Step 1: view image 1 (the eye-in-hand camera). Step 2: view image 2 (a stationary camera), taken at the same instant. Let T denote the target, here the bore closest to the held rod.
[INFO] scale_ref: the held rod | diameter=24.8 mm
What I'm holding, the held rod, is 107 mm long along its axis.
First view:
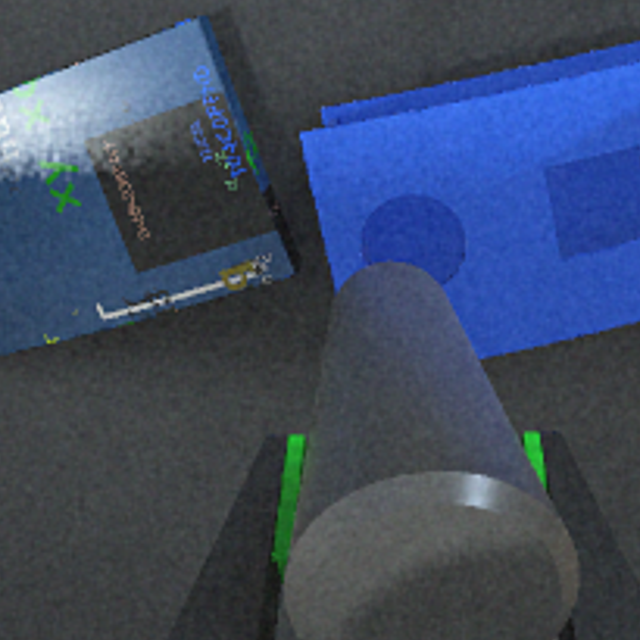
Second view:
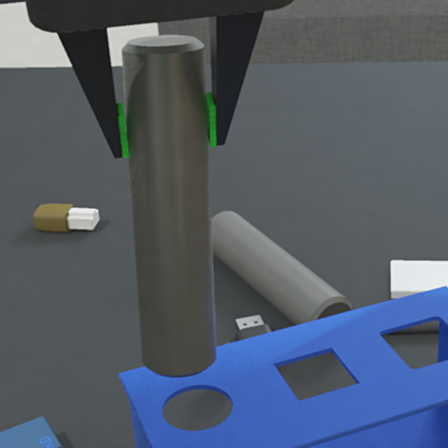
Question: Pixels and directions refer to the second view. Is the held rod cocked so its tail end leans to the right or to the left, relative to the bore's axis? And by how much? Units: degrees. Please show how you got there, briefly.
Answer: Tip at (179, 362)
50 mm back along its center line: (172, 221)
If it were straight, that would be at (165, 231)
The difference has a component of 7.8 px to the right
At about 3.2 px/mm, that's 7.8 / 3.2 = 2.4 mm
Its tail end leans asin(2.4 / 50) = 3° that way, so its tip points to the left
So: Right, 3 degrees
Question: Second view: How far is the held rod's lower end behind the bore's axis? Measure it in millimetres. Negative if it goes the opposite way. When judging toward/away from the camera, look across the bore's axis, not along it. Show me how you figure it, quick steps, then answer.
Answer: The second view: tip at (179, 362), bore at (197, 407)
The first view: tip at (390, 316), bore at (413, 245)
Let g be the gap along the axis, d the offset away from the second view's camera, and s the offset to the right in the second view
s ≈ -4.4 mm
In the second view it looks 15.1 mm out along the axis: 0.78 g + 0.62 d = 15.1
In the first view it looks 15.2 mm out along the axis: 0.29 g - 0.95 d + 0.06 s = 15.2
Solving: g = 26.0 mm, d = -8.3 mm
So: -8.3
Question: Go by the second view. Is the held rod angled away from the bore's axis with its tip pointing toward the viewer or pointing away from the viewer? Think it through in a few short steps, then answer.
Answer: If it were straight, the held rod would be seen about 54° from end-on
It's seen about 63° from end-on
Its tail end leans 63 - 54 = 9° away from the viewer, so its tip points toward the viewer
So: Toward
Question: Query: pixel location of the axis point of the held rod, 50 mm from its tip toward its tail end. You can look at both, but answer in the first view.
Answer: (402, 394)
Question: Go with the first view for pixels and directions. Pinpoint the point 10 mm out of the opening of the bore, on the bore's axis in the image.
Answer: (413, 258)
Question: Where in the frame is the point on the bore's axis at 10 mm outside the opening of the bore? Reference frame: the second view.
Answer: (194, 384)
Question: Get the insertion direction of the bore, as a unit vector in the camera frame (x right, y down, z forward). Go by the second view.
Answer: [0.06, 0.89, 0.45]
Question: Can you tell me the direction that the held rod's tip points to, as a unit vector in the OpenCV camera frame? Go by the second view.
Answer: [0.03, 0.95, 0.31]
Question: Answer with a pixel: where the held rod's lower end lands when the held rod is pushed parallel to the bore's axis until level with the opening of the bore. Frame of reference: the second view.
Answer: (186, 423)
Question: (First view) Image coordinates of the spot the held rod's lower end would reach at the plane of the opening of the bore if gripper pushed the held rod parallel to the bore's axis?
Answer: (393, 276)
